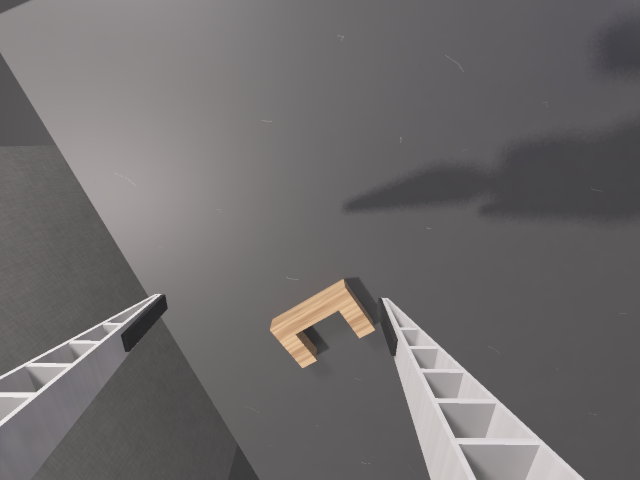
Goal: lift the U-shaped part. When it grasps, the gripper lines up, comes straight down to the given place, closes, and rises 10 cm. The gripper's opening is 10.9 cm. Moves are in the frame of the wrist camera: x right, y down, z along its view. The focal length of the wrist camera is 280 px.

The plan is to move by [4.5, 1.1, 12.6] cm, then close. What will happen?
A finger catches its edge, and pushes it aside.

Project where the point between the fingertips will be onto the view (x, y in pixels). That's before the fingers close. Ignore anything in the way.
[341, 285]
